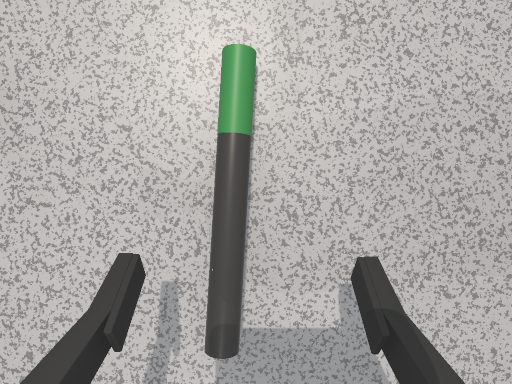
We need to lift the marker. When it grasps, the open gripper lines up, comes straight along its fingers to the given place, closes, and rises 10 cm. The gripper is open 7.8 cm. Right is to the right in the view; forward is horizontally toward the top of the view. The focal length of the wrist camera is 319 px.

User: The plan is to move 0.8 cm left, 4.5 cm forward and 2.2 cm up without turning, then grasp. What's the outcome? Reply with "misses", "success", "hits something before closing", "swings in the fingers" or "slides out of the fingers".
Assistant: misses

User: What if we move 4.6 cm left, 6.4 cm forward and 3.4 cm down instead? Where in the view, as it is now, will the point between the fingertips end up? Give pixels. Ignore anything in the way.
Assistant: (152, 118)

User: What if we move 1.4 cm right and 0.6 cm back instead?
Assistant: (285, 282)
